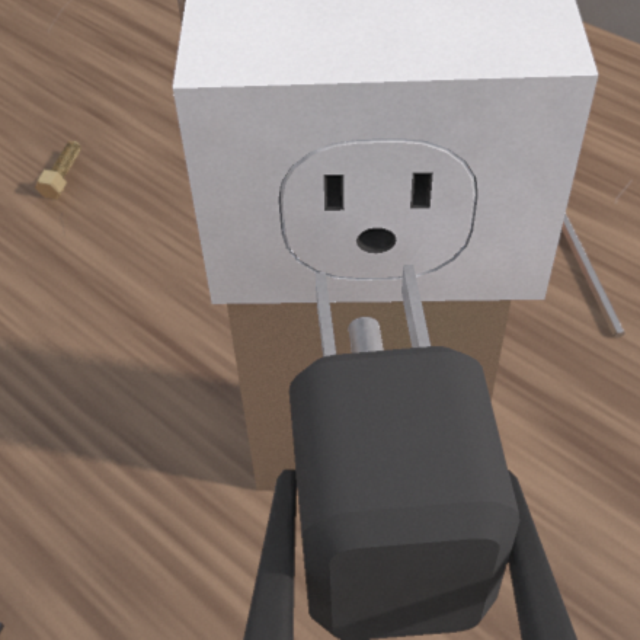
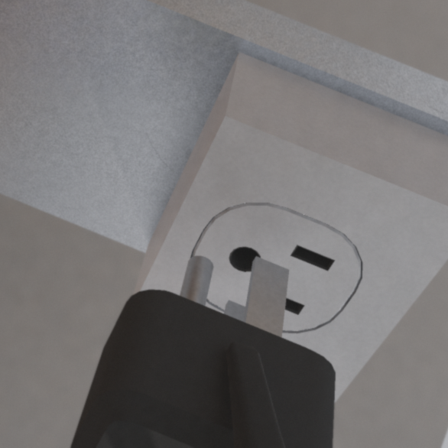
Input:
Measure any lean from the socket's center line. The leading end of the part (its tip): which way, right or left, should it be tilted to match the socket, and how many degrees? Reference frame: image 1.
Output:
Right, 5.3°
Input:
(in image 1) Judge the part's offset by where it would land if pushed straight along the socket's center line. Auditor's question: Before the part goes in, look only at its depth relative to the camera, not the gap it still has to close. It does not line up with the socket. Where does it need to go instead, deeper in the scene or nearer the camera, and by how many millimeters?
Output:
Nearer the camera, 9 mm
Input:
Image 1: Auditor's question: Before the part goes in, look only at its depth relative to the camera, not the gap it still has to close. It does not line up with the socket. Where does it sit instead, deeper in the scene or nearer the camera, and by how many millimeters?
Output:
Deeper in the scene, 9 mm
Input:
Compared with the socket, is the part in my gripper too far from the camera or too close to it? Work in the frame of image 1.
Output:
It's too far from the camera.
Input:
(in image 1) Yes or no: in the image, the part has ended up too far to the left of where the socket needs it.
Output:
Yes
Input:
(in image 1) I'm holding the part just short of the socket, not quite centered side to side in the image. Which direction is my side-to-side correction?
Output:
Rightward.
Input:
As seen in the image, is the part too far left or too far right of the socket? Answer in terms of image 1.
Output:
Too far left
